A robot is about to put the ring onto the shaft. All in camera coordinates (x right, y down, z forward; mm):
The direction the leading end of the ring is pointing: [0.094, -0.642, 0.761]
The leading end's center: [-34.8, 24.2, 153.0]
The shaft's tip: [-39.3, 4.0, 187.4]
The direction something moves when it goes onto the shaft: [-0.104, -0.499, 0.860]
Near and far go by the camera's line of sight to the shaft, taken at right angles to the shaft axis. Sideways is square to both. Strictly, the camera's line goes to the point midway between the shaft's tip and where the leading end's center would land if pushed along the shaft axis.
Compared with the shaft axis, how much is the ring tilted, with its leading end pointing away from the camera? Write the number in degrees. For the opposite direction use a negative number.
-12
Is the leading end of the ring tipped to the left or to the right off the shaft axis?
right
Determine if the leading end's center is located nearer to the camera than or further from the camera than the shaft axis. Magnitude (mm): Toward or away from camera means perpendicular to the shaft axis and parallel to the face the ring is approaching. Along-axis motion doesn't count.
0 mm
